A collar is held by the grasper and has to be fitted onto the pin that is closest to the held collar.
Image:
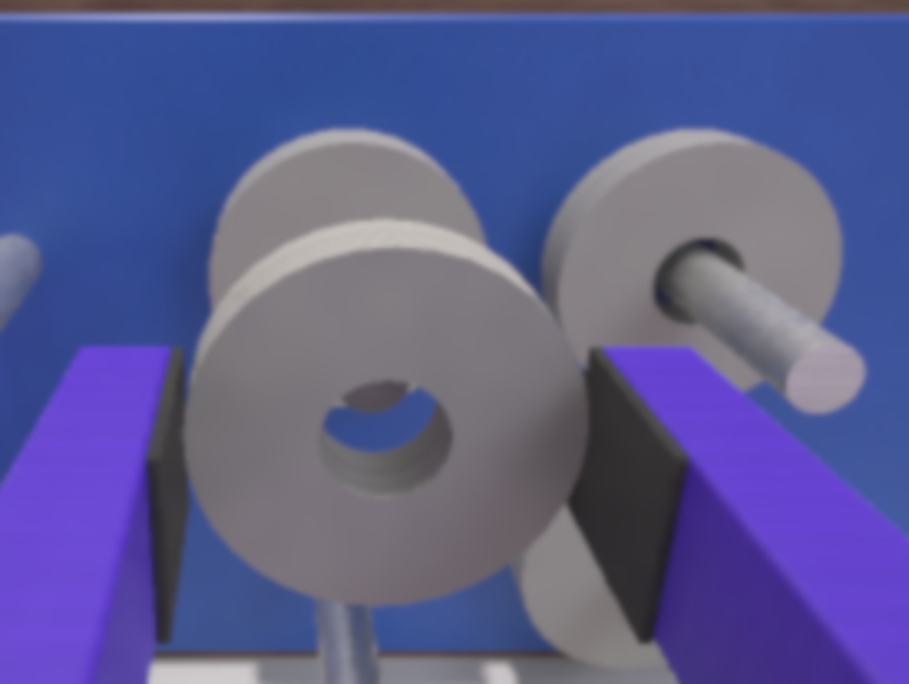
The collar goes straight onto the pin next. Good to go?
Yes. It's lined up and straight, so guide it straight on.
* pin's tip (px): (372, 379)
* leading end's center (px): (375, 398)
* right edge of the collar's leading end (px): (558, 355)
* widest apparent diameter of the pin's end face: 76 px
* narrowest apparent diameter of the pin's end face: 68 px
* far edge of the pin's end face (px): (380, 412)
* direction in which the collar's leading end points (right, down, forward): [0.00, -0.38, 0.92]
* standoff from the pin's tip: 3 mm
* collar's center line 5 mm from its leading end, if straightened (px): (380, 419)
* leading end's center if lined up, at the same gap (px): (375, 390)
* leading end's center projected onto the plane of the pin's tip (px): (372, 387)
